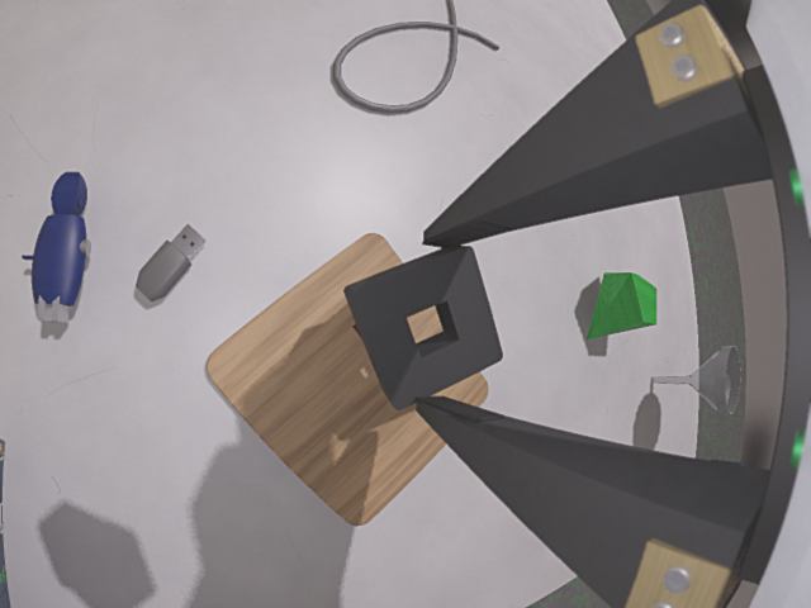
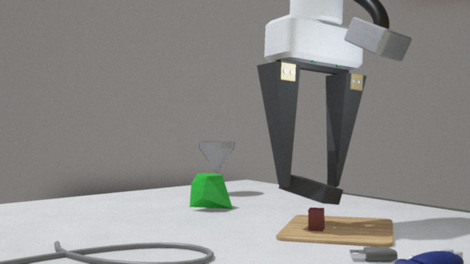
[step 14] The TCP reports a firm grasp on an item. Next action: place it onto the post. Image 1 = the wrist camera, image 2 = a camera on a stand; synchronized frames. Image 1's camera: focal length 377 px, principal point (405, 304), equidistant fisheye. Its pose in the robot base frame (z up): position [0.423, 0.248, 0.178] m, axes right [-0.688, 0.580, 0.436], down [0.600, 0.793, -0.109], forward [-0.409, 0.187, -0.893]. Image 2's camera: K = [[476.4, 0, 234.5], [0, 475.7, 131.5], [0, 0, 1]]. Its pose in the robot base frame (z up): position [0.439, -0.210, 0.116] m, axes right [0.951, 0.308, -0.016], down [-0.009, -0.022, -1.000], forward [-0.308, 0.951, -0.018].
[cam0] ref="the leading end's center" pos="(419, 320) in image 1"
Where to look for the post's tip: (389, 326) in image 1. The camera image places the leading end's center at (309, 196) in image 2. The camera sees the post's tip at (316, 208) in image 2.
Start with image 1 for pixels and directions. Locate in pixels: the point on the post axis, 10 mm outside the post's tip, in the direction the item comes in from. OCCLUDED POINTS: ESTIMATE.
(399, 325)
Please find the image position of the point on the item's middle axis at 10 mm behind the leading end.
(427, 325)
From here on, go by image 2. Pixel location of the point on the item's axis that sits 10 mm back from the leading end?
(311, 187)
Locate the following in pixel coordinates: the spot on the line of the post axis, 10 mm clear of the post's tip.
(316, 199)
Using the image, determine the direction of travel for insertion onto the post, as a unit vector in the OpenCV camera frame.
[0.02, 1.00, 0.02]
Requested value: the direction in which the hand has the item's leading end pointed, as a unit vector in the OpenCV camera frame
[-0.28, 0.96, -0.01]
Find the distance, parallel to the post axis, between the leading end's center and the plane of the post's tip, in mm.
11.6 mm
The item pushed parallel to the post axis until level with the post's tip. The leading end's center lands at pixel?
(309, 207)
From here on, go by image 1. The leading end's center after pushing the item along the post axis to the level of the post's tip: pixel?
(407, 322)
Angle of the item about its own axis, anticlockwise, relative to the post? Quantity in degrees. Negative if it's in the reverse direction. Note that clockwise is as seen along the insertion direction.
-15
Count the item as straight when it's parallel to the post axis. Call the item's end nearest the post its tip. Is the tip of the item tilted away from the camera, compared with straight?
Yes
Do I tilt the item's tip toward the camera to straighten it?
Yes.
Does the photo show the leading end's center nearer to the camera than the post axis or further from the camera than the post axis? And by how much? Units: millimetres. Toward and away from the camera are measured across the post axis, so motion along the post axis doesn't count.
further, 8.9 mm
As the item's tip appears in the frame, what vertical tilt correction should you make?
Tip tilted down
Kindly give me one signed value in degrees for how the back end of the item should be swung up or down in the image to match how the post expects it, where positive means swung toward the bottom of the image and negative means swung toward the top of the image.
-14°
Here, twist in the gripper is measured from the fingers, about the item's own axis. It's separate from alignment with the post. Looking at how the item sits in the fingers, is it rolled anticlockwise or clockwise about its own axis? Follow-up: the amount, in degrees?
anticlockwise, 26°
